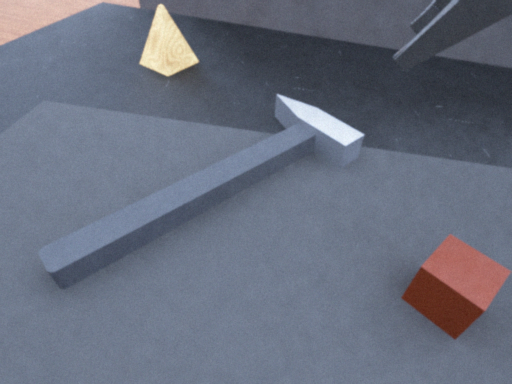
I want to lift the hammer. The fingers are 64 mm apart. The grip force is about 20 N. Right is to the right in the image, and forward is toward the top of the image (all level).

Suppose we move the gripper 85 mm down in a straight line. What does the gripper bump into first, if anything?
Nothing
